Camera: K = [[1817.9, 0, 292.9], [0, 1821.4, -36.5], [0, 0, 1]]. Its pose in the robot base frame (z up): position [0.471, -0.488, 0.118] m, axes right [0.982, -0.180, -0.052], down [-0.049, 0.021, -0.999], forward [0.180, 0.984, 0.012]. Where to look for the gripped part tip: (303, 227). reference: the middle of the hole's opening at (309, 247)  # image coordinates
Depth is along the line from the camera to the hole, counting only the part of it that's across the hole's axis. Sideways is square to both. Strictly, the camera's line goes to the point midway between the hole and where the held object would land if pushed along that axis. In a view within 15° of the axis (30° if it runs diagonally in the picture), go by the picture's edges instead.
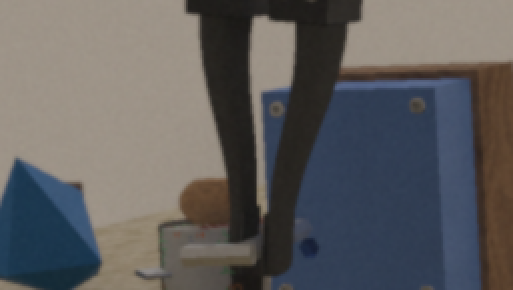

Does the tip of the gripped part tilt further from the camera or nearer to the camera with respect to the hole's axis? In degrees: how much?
further, 1.9 deg

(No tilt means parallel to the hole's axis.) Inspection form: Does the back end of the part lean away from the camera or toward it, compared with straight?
The back end leans 1.9° toward the camera.

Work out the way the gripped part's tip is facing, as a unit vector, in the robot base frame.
[0.51, 0.86, 0.00]

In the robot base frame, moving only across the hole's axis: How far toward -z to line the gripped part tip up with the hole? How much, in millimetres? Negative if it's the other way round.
8.3

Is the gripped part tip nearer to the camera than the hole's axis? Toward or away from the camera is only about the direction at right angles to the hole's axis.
yes

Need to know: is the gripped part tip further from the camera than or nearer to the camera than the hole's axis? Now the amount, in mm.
nearer, 7.1 mm

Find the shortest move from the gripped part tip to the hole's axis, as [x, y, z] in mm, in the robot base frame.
[-3.8, 2.4, -8.3]

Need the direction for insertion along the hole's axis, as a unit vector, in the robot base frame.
[0.54, 0.84, 0.00]

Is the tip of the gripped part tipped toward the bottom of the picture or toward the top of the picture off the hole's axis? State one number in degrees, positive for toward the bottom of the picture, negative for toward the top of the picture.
-0.9

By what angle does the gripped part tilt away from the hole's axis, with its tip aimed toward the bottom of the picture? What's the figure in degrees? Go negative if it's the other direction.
-0.9

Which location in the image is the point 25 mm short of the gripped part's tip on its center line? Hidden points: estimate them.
(273, 240)

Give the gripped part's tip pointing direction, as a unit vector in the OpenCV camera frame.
[0.34, -0.01, 0.94]

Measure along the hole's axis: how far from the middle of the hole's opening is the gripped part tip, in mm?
15.1 mm

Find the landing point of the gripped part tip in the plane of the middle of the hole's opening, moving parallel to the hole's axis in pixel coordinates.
(322, 220)

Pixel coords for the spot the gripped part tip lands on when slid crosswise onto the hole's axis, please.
(291, 255)
